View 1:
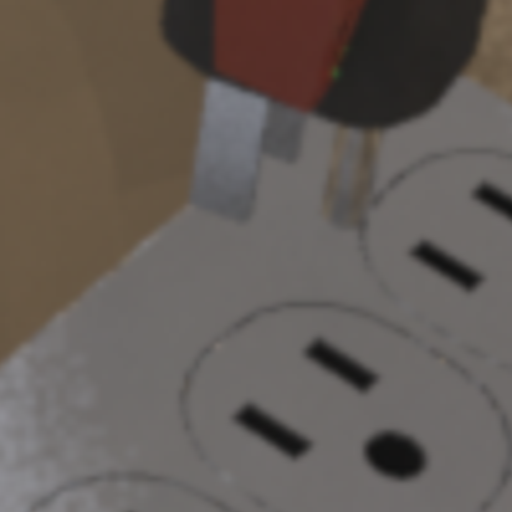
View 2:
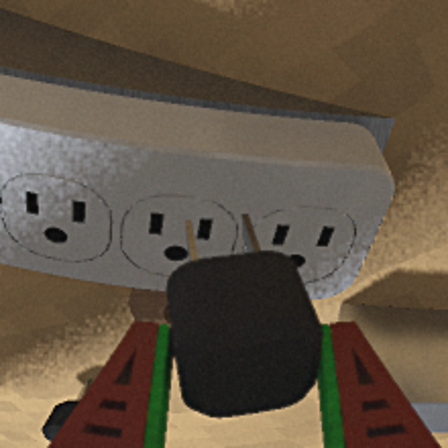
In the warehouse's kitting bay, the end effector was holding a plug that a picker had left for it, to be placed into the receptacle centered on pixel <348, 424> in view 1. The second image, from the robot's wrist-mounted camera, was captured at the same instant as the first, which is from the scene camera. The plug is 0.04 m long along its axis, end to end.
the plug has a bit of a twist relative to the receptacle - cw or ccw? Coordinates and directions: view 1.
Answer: ccw
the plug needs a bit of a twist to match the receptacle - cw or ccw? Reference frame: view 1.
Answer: cw
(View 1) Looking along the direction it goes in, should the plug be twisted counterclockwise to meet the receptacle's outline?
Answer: No.
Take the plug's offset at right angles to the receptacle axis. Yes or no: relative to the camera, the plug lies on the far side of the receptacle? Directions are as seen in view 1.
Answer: Yes
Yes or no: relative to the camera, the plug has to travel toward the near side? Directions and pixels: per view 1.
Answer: Yes
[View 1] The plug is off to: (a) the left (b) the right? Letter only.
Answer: a
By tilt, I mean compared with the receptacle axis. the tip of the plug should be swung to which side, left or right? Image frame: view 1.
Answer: left
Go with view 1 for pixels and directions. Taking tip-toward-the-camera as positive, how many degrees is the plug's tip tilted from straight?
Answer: 8 degrees
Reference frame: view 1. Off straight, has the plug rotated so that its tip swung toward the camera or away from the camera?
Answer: Toward the camera
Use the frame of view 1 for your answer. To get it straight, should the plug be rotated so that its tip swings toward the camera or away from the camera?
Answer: Away from the camera
